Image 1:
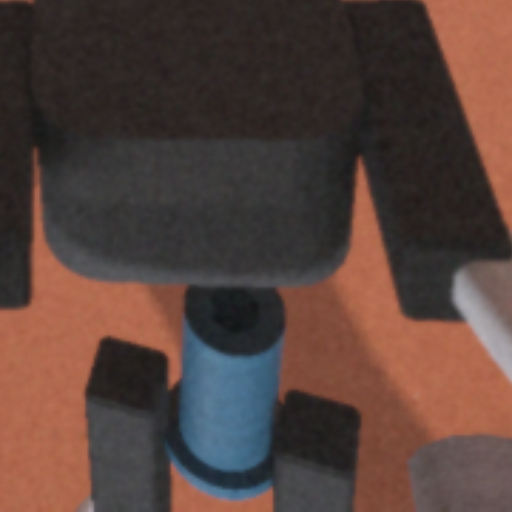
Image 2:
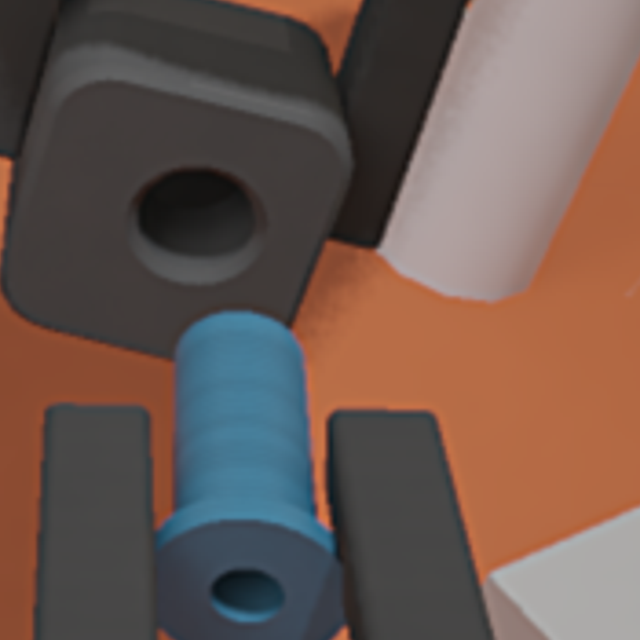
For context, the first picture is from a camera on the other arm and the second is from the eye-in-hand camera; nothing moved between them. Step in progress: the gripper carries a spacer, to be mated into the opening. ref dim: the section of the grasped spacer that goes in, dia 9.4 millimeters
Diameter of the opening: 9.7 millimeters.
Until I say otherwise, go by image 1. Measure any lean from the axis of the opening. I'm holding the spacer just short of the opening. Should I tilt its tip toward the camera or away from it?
Away from the camera.

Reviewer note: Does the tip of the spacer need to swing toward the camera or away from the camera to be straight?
The tip needs to swing 3° away from the camera.

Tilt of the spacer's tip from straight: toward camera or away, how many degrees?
Toward, 3°

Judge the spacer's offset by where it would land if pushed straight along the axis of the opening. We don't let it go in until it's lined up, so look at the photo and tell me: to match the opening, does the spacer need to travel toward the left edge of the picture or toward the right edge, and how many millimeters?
Toward the left edge, 2.4 mm

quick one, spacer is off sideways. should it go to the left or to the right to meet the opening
to the left
